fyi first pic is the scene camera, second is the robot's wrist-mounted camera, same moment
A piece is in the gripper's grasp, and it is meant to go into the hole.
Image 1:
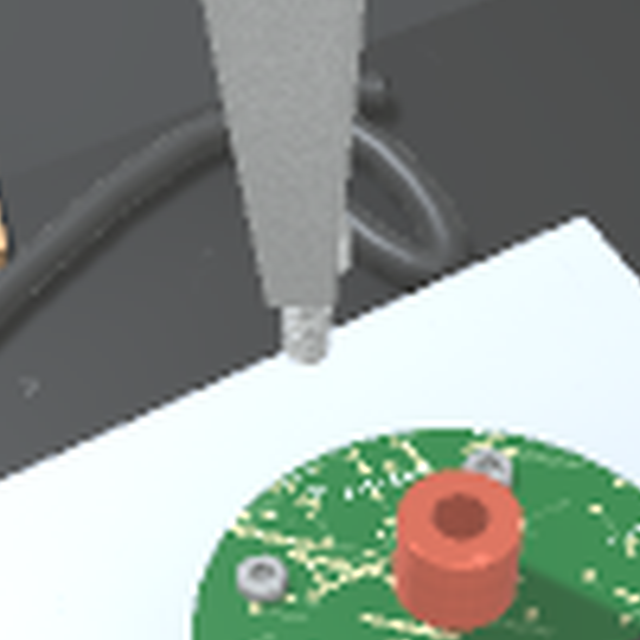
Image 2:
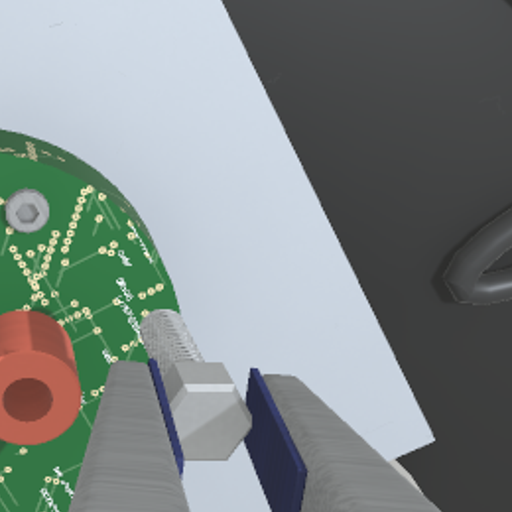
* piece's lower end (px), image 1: (307, 349)
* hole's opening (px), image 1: (460, 516)
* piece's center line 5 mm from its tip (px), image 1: (308, 323)
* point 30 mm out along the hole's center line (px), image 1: (475, 368)
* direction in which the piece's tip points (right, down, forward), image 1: [0.01, 0.65, 0.76]
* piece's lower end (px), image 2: (161, 328)
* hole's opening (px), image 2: (27, 400)
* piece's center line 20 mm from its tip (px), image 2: (198, 408)
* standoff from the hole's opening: 14.7 mm
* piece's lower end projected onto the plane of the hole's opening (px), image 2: (143, 280)
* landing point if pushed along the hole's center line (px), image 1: (303, 421)

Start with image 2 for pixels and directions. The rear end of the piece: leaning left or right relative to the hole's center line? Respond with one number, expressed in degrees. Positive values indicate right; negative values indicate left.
2

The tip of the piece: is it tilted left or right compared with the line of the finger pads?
left

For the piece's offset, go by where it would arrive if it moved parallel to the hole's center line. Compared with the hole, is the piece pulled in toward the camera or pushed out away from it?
Pulled in

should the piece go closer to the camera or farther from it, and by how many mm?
farther from the camera, 15.2 mm

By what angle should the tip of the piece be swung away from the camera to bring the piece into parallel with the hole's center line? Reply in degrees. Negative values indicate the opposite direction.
-1
